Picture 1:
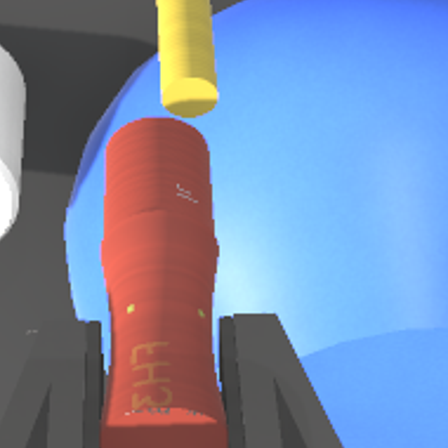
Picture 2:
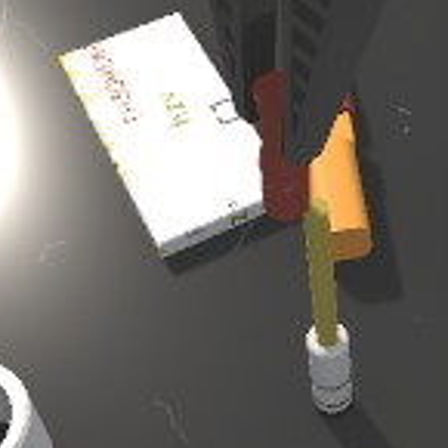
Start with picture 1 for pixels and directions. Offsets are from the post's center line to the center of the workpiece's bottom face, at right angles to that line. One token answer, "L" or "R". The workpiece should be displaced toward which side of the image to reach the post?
R
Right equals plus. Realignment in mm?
3.4 mm
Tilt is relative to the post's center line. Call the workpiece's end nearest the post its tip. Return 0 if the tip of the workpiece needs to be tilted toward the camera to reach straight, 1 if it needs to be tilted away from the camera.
0
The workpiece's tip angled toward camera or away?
away
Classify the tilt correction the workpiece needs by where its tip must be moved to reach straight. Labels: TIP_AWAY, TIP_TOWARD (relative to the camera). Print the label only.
TIP_TOWARD
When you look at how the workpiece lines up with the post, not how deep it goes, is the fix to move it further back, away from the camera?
No
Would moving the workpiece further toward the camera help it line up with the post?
Yes
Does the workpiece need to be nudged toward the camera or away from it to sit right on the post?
Toward it
